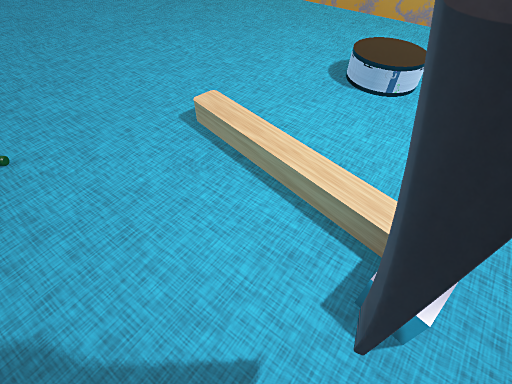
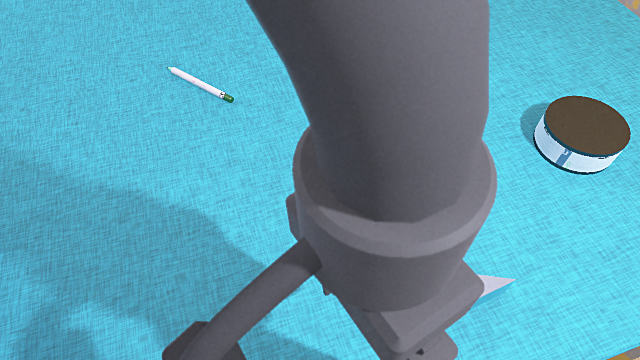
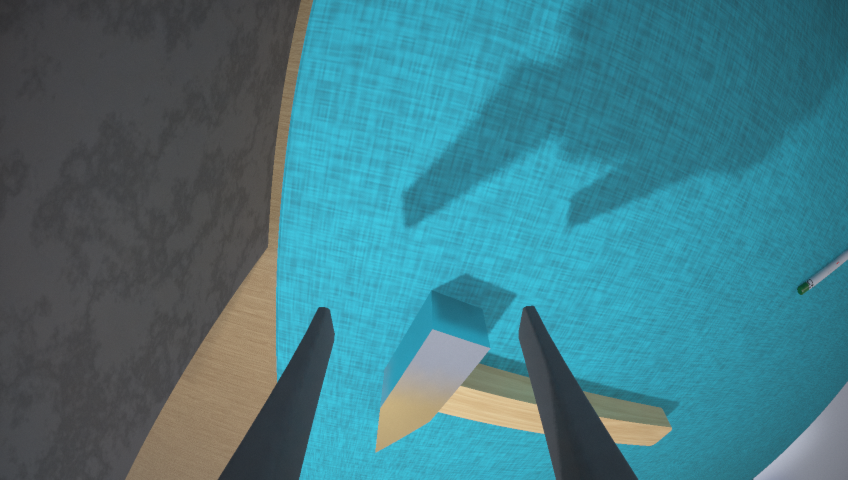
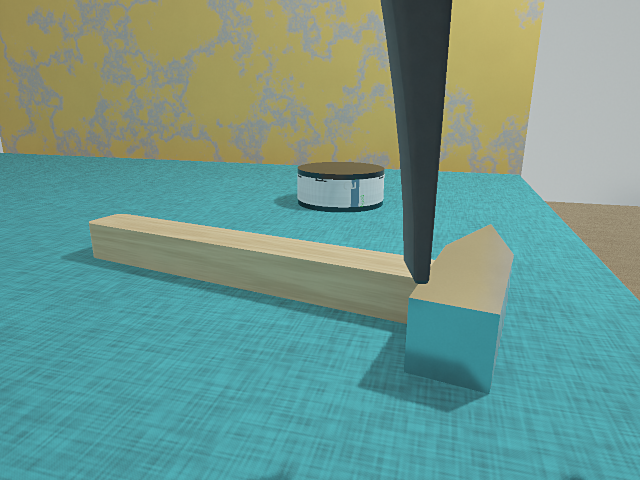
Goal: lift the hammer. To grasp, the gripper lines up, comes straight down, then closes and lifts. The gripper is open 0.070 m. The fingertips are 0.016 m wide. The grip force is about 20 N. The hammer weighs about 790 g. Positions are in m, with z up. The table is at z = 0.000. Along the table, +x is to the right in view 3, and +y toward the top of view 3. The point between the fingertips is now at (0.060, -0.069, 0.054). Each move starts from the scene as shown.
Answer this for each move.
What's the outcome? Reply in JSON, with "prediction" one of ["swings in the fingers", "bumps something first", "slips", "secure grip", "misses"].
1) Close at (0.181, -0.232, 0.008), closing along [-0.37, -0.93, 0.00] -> {"prediction": "bumps something first"}
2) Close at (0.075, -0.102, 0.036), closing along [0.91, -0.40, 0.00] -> {"prediction": "misses"}
